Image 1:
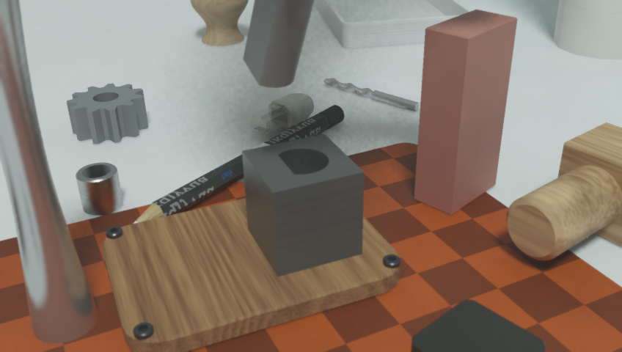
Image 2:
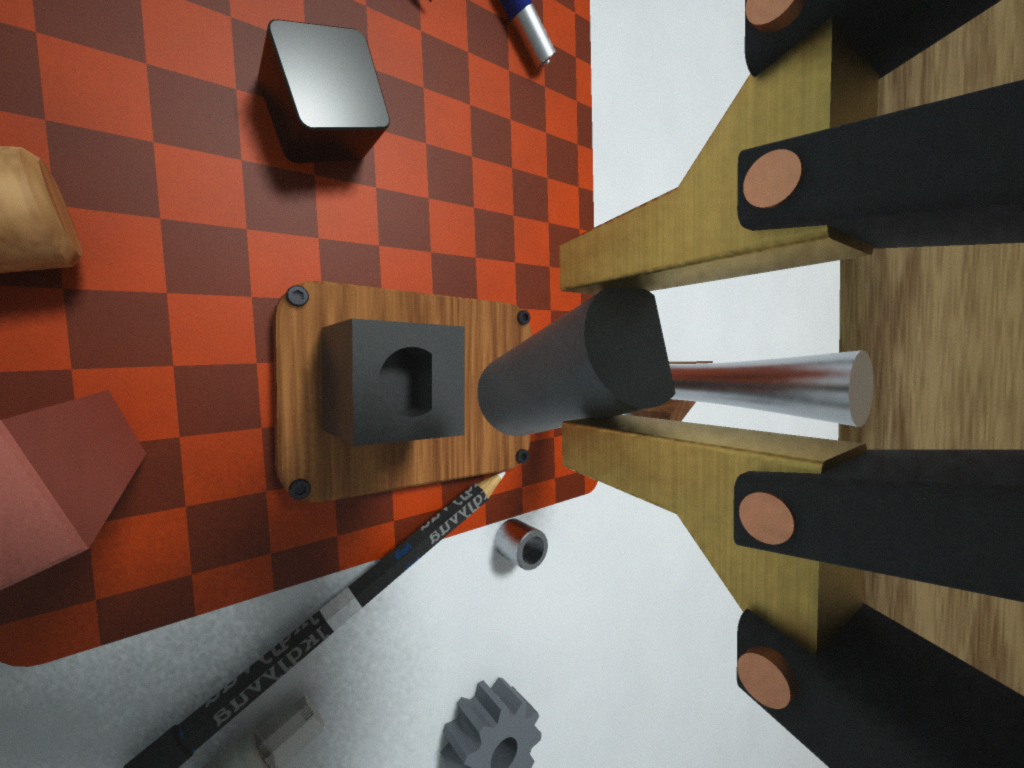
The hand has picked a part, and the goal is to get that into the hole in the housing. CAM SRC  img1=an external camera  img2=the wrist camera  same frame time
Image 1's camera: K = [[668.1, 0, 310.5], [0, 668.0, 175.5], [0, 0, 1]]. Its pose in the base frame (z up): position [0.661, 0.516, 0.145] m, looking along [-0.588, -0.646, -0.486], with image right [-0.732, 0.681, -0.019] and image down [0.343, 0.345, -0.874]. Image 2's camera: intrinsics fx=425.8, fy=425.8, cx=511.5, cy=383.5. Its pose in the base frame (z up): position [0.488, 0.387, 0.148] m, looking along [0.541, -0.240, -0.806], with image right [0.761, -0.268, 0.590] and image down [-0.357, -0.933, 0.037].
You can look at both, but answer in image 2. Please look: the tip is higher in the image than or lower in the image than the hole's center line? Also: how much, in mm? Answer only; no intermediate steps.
Lower, 0.9 mm
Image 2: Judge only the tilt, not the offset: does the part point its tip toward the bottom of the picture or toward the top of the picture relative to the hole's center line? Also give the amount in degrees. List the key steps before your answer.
Tip at x=515, y=395
30 mm back along its center line: x=598, y=360
If it were straight, that would be at x=625, y=406
The difference has a component of 42.1 px toward the top of the picture
At about 6.23 px/mm, that's 42.1 / 6.23 = 6.8 mm
Its tail end leans asin(6.8 / 30) = 13° that way, so its tip points toward the bottom of the picture
Final answer: Down, 13 degrees
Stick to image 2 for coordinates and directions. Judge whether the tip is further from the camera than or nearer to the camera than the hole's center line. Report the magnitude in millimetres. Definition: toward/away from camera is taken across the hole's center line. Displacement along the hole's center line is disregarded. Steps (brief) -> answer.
Image 2: tip at x=515, y=395, hole at x=413, y=381
Image 1: tip at x=266, y=71, hole at x=301, y=161
Let g be the gap along the axis, d the offset away from image 2's camera, and s the offset downward in image 2
s ≈ 0.9 mm
In image 2 it looks 22.1 mm out along the axis: 0.39 g + 0.92 d - 0.01 s = 22.1
In image 1 it looks 28.0 mm out along the axis: 0.88 g - 0.12 d + 0.45 s = 28.0
Solving: g = 32.7 mm, d = 10.2 mm
Final answer: Further, 10.2 mm
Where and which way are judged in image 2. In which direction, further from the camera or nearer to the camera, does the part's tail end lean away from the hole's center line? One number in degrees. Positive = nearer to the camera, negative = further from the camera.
+11
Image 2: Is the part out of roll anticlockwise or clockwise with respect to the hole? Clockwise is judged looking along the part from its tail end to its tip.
Anticlockwise
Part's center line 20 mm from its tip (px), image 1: x=279, y=13
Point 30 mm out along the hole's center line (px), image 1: x=298, y=76
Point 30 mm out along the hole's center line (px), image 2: x=470, y=386
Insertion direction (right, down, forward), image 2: [-0.59, -0.04, 0.81]
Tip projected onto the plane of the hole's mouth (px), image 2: x=446, y=388
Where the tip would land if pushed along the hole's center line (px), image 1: x=271, y=164
